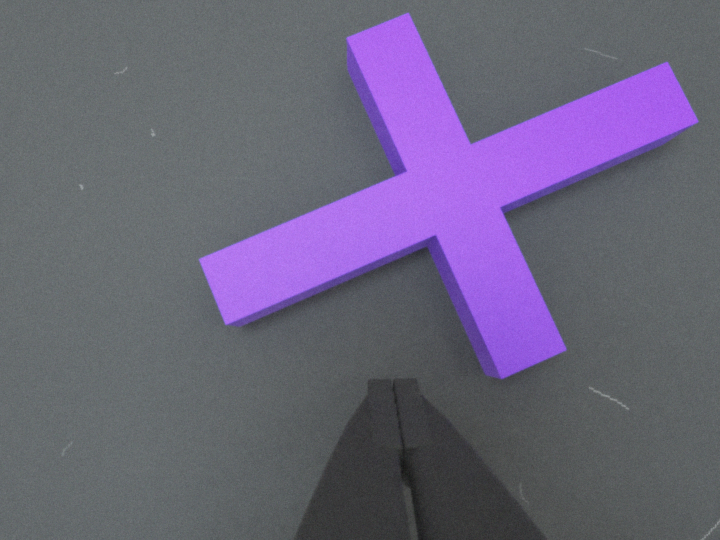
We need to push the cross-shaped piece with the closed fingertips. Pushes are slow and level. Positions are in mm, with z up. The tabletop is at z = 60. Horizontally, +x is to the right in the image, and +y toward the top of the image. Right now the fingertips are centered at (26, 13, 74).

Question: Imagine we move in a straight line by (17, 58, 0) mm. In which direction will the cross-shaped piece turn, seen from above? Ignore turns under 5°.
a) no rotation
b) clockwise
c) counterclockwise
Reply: a
